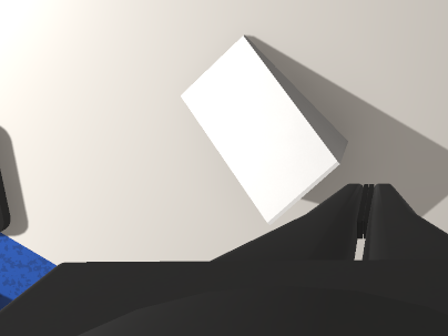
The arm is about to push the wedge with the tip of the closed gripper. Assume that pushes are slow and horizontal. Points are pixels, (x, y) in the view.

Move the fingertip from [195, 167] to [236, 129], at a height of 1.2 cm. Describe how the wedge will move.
It slides, and turns clockwise by about 20° (seen from above).
